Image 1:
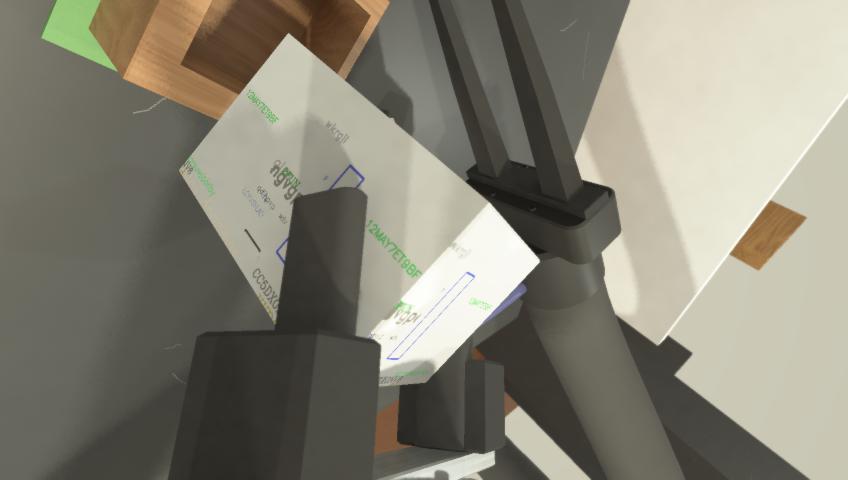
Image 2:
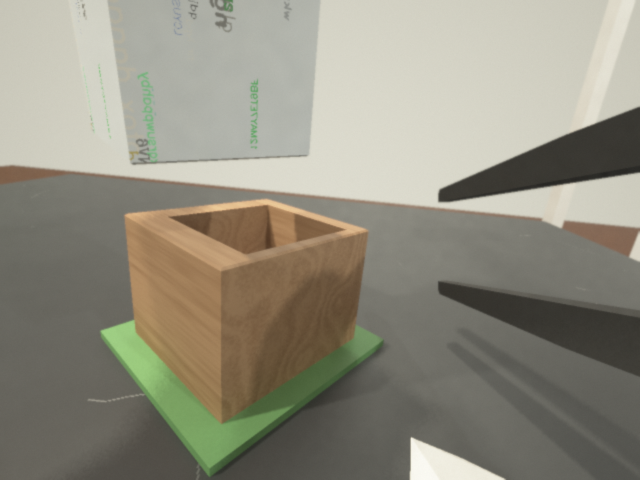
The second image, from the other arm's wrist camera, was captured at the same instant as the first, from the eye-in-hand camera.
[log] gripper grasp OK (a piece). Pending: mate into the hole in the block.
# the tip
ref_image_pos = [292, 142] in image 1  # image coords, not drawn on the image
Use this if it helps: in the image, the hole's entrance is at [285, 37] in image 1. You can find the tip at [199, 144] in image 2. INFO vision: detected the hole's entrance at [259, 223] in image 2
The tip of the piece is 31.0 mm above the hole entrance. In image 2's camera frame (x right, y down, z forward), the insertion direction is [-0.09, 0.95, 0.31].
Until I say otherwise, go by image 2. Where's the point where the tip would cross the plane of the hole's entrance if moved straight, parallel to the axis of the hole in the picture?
[201, 235]

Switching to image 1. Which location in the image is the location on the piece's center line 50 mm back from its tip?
[375, 232]

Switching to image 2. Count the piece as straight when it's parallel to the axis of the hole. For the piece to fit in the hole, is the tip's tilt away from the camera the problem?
Yes

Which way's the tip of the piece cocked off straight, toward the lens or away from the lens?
Away

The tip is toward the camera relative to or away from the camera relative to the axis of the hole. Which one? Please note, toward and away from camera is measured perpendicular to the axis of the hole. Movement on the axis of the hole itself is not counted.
toward

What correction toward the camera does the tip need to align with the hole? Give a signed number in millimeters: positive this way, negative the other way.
-18

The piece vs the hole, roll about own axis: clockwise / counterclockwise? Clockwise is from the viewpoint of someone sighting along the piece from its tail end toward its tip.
clockwise

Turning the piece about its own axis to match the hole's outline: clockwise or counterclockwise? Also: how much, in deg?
counterclockwise, 8°

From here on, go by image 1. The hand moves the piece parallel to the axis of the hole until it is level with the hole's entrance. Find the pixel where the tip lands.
[255, 107]

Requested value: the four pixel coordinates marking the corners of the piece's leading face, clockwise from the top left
[287, 35], [378, 122], [296, 218], [181, 168]

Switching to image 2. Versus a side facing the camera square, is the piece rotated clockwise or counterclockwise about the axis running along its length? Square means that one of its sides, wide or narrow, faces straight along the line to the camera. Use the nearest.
counterclockwise

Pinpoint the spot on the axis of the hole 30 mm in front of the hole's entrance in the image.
[262, 149]

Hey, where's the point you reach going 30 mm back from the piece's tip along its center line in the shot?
[193, 37]
